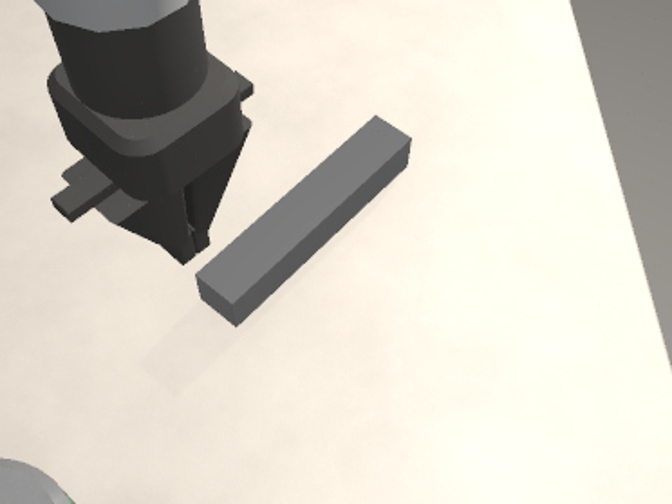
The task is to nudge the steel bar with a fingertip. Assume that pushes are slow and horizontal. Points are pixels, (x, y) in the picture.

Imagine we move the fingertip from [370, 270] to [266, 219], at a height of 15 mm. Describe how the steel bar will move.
It slides, and turns clockwise by about 25° (seen from above).
